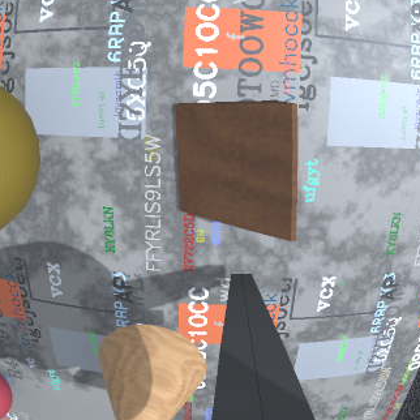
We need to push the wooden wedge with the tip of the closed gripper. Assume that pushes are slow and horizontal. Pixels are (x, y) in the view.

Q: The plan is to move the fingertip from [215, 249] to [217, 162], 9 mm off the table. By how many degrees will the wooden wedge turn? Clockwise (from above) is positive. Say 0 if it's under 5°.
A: 19
